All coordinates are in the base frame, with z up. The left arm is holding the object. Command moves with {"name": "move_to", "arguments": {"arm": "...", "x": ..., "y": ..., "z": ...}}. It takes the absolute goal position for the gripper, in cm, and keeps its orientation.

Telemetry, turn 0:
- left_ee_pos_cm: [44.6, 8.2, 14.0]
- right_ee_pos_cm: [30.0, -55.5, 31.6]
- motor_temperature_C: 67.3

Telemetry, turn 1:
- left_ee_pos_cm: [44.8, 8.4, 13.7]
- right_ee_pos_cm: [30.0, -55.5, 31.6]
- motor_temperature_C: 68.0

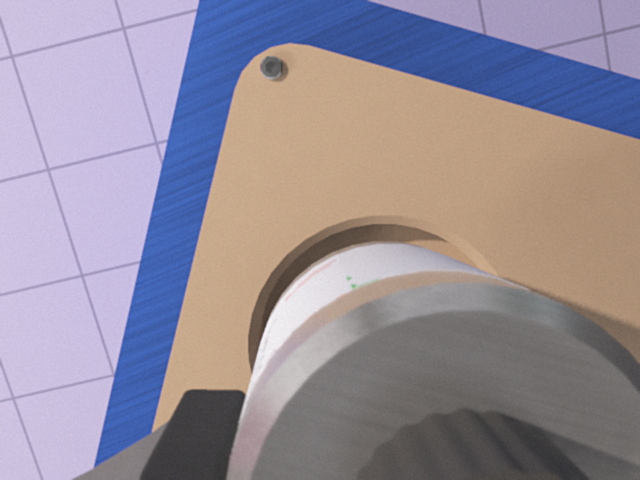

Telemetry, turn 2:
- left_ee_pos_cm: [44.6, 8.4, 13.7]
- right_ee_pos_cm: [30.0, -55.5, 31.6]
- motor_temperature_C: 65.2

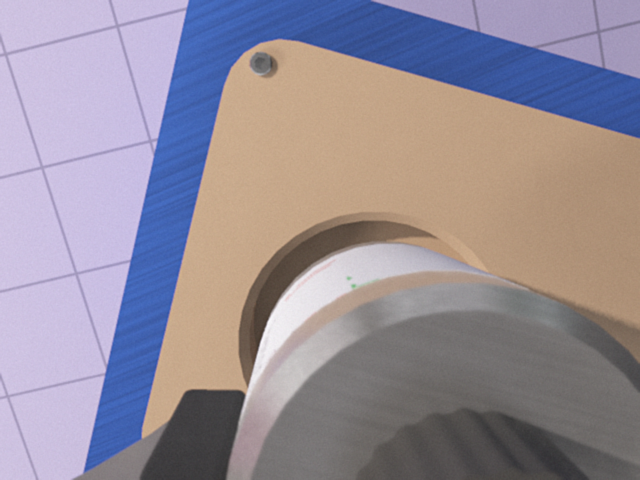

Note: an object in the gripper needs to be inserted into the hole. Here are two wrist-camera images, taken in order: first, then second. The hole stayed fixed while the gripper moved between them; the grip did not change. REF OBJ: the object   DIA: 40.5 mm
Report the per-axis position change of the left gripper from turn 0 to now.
[0.0, 0.2, -0.3]
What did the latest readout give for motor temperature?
65.2 C
